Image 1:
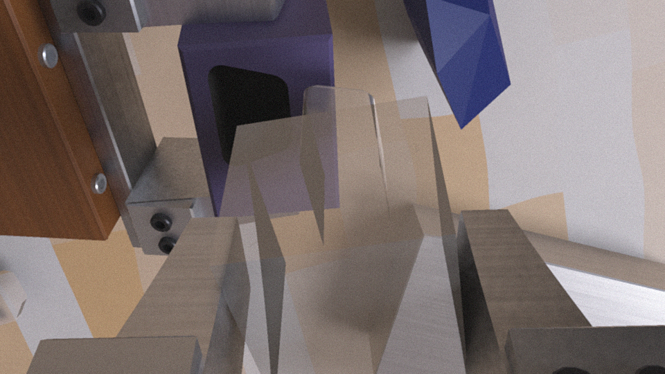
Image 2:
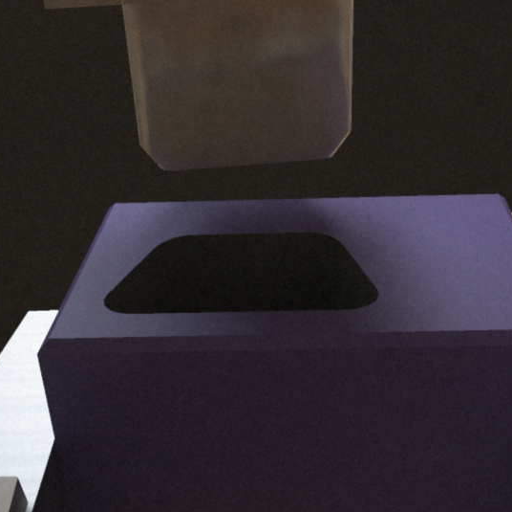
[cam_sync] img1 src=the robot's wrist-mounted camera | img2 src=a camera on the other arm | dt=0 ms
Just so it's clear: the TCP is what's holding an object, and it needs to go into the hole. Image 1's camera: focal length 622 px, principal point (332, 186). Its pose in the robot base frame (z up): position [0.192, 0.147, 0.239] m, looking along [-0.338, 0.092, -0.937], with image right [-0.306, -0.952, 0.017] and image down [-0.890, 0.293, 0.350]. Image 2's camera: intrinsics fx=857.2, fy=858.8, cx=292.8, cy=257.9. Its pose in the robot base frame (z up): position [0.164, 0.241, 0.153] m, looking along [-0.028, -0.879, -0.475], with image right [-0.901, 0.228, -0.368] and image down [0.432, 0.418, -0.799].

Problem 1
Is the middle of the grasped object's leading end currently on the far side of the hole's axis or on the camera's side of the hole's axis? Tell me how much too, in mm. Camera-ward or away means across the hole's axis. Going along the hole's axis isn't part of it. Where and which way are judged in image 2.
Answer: far side, 18.4 mm

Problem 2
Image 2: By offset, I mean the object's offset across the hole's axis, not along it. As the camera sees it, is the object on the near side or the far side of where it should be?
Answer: the far side

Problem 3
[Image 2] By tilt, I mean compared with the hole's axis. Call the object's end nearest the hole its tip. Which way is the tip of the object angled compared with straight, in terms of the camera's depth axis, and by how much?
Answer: Away from the camera, 5°

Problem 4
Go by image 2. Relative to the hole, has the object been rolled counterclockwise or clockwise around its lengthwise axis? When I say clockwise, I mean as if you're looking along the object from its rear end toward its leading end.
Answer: counterclockwise

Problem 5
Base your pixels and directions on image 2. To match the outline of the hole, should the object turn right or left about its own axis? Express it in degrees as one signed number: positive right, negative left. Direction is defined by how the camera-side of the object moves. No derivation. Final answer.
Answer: -9
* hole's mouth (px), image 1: (253, 116)
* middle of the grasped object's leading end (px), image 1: (346, 121)
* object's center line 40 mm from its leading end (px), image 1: (350, 278)
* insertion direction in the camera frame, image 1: [-0.09, -0.64, 0.76]
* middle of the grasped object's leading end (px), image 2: (244, 143)
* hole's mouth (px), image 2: (244, 269)
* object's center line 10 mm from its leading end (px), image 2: (239, 54)
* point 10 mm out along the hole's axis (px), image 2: (237, 169)
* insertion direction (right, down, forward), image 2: [0.03, 0.88, 0.47]
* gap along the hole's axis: 5.7 mm
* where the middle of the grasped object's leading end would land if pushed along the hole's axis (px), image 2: (247, 191)
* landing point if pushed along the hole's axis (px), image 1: (343, 105)
